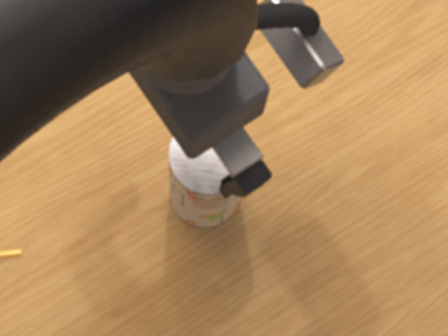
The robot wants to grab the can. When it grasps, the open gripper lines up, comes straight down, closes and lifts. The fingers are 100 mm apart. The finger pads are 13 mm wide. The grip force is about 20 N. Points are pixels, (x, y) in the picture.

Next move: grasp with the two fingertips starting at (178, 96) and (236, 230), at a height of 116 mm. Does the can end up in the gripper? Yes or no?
Yes
